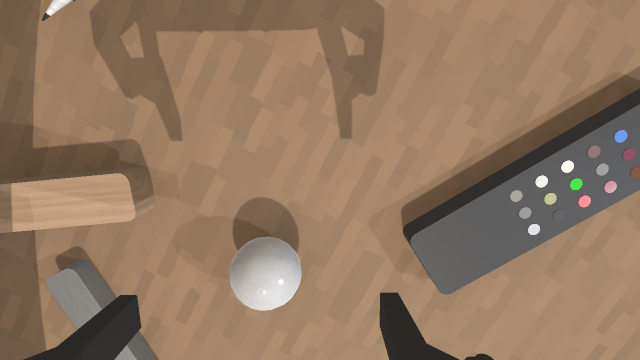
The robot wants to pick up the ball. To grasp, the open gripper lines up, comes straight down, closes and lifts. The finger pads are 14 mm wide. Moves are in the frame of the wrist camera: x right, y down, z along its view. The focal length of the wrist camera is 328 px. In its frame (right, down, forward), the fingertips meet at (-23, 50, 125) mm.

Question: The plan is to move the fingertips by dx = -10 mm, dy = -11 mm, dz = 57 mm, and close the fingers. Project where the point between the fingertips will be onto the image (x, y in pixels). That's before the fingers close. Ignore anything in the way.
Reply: (260, 249)

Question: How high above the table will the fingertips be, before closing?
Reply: 31 mm

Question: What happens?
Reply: It slips out as the fingers close.

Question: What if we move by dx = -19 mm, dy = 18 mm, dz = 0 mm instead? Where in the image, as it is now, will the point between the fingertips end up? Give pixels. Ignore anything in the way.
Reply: (209, 356)

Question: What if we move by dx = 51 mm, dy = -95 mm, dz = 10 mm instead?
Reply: (387, 70)

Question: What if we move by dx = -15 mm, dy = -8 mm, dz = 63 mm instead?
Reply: (253, 252)

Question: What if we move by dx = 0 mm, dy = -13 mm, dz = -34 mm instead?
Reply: (237, 312)

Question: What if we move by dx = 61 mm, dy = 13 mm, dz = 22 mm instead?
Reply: (403, 321)

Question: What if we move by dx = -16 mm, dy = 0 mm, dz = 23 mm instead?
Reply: (233, 290)

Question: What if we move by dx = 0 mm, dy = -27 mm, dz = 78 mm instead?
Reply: (282, 217)
